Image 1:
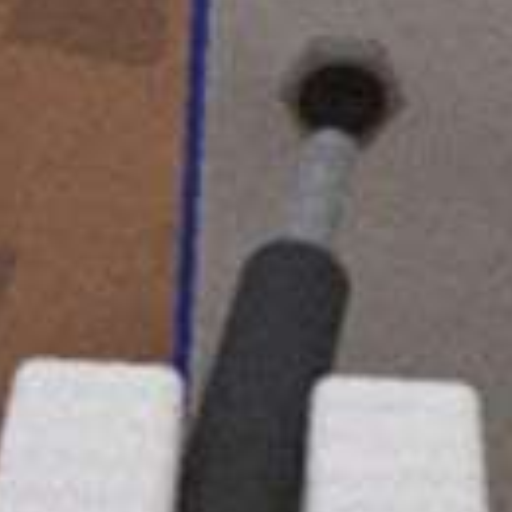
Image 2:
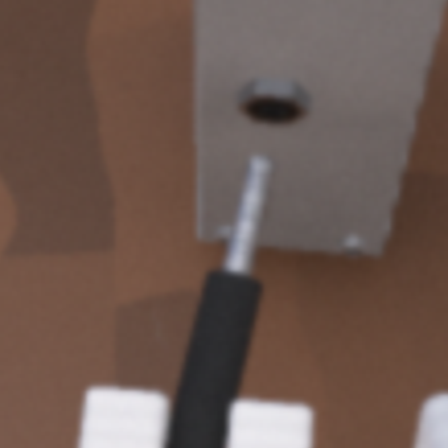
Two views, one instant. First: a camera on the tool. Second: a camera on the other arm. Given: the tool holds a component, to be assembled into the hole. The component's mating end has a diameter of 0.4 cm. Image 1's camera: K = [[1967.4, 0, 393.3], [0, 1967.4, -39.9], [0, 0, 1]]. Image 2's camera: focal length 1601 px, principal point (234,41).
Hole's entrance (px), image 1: (341,101)
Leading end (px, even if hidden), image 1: (331,148)
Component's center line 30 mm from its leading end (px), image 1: (265,395)
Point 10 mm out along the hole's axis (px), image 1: (340,169)
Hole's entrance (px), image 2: (273,110)
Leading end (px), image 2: (263,160)
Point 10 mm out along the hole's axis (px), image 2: (267,175)
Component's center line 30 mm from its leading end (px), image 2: (213,368)
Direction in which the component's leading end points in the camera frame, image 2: [0.22, -0.84, 0.49]
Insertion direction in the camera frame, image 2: [0.09, -0.87, 0.49]
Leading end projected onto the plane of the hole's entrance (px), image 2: (267,107)
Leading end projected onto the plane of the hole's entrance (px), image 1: (332,93)
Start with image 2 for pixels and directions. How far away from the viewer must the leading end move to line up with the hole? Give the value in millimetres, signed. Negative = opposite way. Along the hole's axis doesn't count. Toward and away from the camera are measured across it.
+1
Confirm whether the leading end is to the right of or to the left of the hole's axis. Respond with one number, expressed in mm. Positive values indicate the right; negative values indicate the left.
-1
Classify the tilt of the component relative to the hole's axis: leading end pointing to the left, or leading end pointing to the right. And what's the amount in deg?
Right, 8°
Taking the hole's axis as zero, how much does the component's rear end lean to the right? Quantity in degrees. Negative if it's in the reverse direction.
-8
